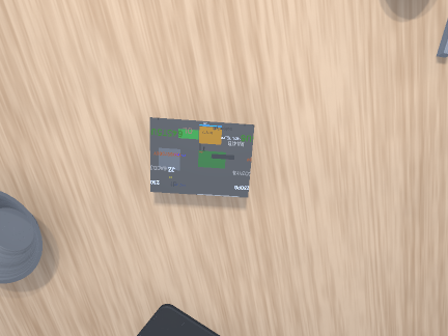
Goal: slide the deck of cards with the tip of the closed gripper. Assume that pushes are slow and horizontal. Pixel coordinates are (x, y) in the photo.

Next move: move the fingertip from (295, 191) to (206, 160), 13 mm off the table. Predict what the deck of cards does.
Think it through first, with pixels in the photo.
In the photo, it goes mostly left.
The center of mass is at (201, 159).
The push's line passes through the center of mass.
Pushing left, through the center of mass, slides it with almost no turn.
Answer: It slides along with almost no turn.
